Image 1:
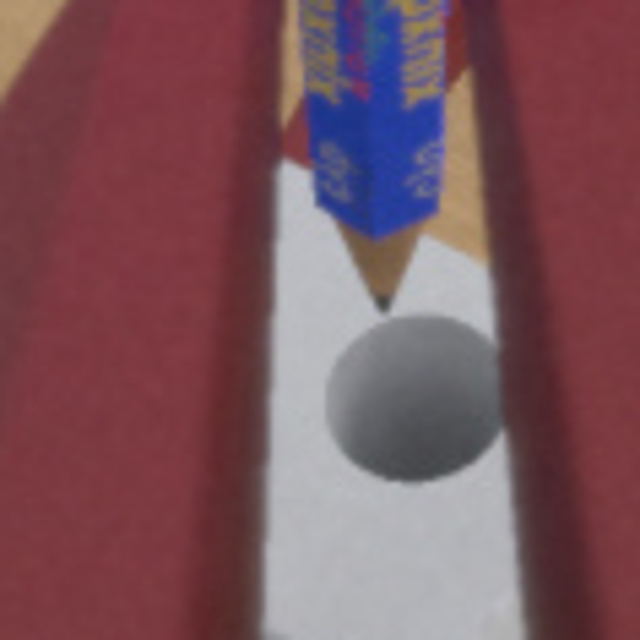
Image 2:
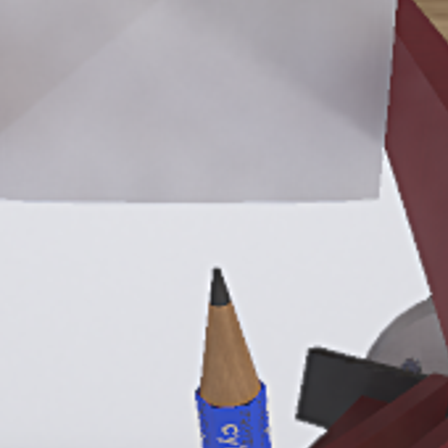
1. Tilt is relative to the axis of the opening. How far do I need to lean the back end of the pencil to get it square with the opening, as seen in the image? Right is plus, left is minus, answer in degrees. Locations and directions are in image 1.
-7°

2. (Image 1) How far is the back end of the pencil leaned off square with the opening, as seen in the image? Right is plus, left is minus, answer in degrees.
7°

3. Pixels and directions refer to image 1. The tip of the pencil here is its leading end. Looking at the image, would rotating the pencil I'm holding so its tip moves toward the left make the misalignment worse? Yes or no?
Yes
